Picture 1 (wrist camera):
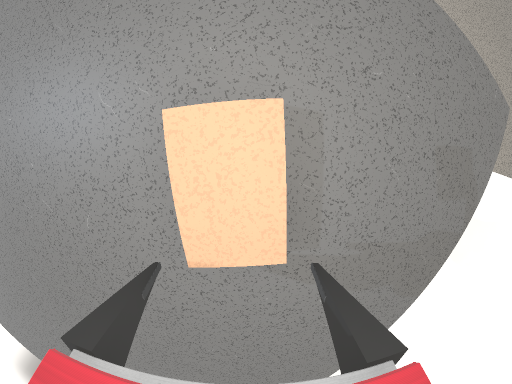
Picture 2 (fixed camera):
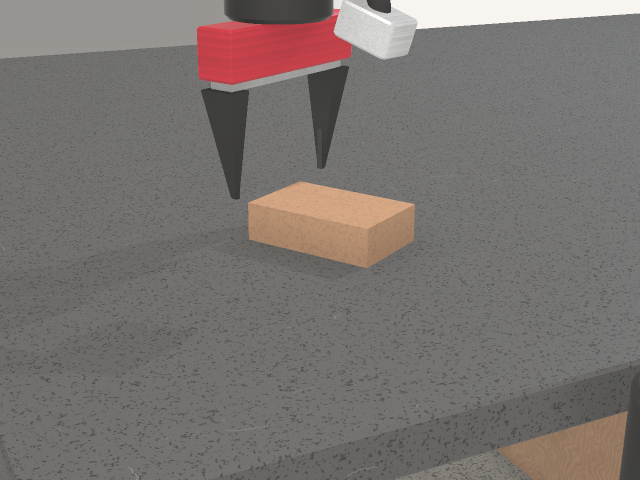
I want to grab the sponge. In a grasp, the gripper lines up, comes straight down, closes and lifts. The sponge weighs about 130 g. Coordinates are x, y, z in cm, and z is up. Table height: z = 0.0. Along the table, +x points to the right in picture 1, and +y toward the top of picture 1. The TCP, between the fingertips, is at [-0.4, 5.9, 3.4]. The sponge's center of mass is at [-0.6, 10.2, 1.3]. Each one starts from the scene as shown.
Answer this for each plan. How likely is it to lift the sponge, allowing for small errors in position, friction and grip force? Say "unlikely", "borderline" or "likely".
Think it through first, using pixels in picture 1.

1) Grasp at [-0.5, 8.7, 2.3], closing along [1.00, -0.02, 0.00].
Open fingertips: [157, 213] and [309, 215]
Their height above the table: 2.3 cm
Way in: clear.
The fingers overlap it by 0.4 cm from their tips.
Width at the pads: 6.2 cm
Once gripped, the pads press on it about 5° from head-on.
Weight: about 130 g
Center of mass: [230, 186], 1.5 cm horizontally from the middle of where it's gripped
The pads can hold that.
Answer: likely

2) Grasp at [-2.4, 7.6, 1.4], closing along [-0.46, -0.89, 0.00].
Open fingertips: [181, 274] and [233, 163]
Their height above the table: 1.4 cm
Way in: a finger hits the sponge at [229, 165].
Answer: unlikely

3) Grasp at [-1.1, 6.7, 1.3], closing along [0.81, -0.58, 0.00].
Open fingertips: [164, 200] and [279, 269]
Their height above the table: 1.3 cm
Way in: clear.
The fingers overlap it by 1.3 cm from their tips.
They meet a corner or a slope.
That's too steep for friction to hold.
Answer: unlikely

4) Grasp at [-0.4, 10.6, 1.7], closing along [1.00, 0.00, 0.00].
Open fingertips: [158, 183] and [311, 182]
Their height above the table: 1.7 cm
Way in: clear.
The fingers overlap it by 0.9 cm from their tips.
Width at the pads: 6.1 cm
Once gripped, the pads press on it head-on.
Weight: about 130 g
Center of mass: [230, 186], 0.4 cm horizontally from the middle of where it's gripped
The pads can hold that.
Answer: likely

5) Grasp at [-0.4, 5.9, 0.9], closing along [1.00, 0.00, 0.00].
Open fingertips: [172, 244] and [302, 244]
Their height above the table: 0.9 cm
Way in: clear.
The fingers overlap it by 1.8 cm from their tips.
Width at the pads: 6.1 cm
Once gripped, the pads press on it head-on.
Weight: about 130 g
Center of mass: [230, 186], 4.3 cm horizontally from the middle of where it's gripped
The pads can hold that.
Answer: likely
